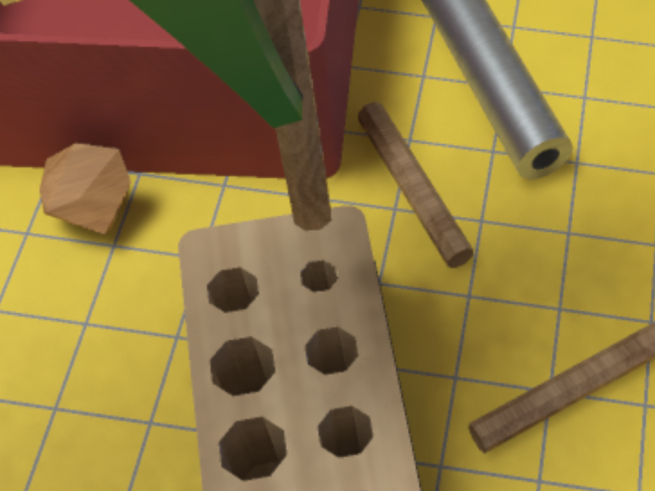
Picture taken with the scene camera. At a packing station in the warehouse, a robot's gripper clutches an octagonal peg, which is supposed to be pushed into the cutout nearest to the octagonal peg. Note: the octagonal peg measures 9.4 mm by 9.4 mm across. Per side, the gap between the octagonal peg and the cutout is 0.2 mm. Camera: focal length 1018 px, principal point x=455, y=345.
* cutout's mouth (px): x=318, y=275
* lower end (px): x=312, y=216
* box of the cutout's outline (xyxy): [300, 260, 336, 291]
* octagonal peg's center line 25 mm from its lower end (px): x=299, y=140
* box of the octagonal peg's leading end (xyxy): [293, 203, 331, 230]
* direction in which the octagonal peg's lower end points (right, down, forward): [0.01, 0.60, 0.80]
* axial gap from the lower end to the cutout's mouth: 28 mm
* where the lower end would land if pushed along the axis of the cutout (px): x=322, y=273

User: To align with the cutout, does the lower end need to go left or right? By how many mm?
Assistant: left, 1 mm

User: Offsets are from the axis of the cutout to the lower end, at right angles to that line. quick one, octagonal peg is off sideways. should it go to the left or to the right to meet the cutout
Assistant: to the left

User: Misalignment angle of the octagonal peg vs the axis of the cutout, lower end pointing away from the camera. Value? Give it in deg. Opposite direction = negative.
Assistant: -10

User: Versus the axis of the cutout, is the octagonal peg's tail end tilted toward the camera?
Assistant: no
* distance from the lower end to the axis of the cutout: 1 mm
